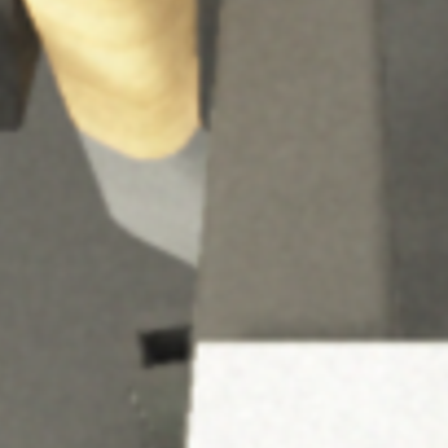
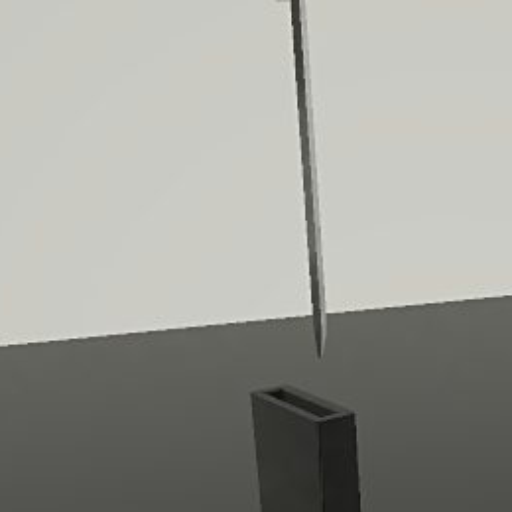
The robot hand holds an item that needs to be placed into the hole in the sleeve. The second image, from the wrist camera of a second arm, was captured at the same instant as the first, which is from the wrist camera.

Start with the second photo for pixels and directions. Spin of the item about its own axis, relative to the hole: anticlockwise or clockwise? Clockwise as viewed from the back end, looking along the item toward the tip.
Clockwise
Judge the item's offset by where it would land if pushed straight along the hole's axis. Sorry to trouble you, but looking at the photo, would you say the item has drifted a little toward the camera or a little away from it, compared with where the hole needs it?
away
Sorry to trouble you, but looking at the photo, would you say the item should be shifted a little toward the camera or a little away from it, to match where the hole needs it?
toward
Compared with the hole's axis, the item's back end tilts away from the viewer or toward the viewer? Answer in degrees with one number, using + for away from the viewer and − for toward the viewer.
0
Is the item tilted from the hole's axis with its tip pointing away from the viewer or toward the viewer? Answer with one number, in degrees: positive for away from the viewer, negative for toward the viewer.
0
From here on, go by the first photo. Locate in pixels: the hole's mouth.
[231, 337]
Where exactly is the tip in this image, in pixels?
[190, 259]
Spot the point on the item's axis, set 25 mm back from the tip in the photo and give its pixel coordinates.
[177, 213]
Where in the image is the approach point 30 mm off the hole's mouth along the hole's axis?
[221, 290]
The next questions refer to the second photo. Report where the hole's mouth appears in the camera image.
[300, 402]
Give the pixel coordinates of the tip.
[321, 346]
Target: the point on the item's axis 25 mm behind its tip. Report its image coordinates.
[314, 238]
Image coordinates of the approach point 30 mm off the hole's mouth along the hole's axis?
[290, 270]
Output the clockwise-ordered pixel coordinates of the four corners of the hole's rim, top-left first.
[264, 392], [282, 388], [339, 412], [320, 416]
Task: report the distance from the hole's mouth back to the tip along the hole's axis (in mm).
11
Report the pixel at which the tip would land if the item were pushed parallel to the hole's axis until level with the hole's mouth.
[324, 390]
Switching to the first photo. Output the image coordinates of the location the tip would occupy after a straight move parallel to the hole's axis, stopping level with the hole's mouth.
[194, 276]
